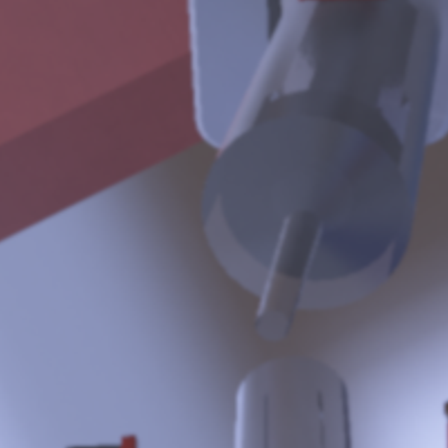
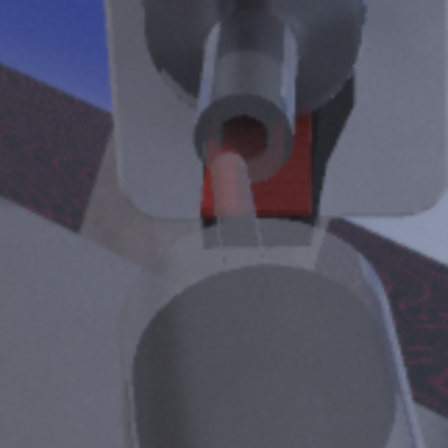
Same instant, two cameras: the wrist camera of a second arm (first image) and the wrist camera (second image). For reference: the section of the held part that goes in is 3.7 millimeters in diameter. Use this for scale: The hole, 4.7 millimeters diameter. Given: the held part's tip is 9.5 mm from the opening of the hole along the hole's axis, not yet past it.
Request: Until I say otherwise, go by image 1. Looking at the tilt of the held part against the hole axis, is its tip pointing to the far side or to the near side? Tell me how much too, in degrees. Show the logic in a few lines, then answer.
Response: Tip at (272, 325)
50 mm back along its center line: (336, 119)
If it were straight, that would be at (271, 70)
The difference has a component of 46.5 px to the far side
At about 7.79 px/mm, that's 46.5 / 7.79 = 6.0 mm
Its rear end leans asin(6.0 / 50) = 7° that way, so its tip points to the near side
Answer: 7° to the near side
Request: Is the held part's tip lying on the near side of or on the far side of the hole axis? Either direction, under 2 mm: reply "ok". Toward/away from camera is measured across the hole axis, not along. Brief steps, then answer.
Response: Image 1: tip at (272, 325), hole at (293, 401)
Image 2: tip at (228, 167), hole at (243, 139)
Let g be the gap along the axis, d the offset away from image 1's camera, and s the offset to the right in image 1
s ≈ -1.6 mm
In image 1 it looks 6.5 mm out along the axis: 0.61 g - 0.79 d - 0.01 s = 6.5
In image 2 it looks -1.1 mm across the axis (right is positive): 0.99 d + 0.14 s = -1.1
Solving: g = 9.5 mm, d = -0.9 mm
Answer: ok
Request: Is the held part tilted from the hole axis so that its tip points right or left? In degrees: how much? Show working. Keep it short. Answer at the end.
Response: Tip at (272, 325)
50 mm back along its center line: (336, 119)
If it were straight, that would be at (271, 70)
The difference has a component of 64.2 px right
At about 8.77 px/mm, that's 64.2 / 8.77 = 7.3 mm
Its rear end leans asin(7.3 / 50) = 8° that way, so its tip points left
Answer: 8° left
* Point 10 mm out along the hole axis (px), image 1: (291, 330)
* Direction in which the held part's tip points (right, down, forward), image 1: [-0.06, 0.35, -0.93]
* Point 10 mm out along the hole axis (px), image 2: (239, 186)
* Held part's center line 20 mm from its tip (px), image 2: (250, 305)
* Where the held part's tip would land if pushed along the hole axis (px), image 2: (233, 123)
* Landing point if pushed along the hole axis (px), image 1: (273, 393)
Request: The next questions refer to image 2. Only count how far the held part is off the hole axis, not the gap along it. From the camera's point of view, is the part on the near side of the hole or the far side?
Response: The near side.
